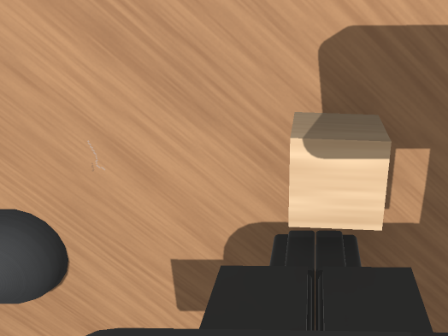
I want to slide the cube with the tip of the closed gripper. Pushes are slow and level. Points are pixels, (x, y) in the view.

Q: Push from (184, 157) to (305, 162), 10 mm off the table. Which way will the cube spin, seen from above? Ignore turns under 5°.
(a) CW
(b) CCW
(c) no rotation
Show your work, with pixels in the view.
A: In the view, it goes mostly right.
The center of mass is at (335, 167).
The push's line passes through the center of mass.
Pushing right, through the center of mass, slides it with almost no turn.
Answer: c
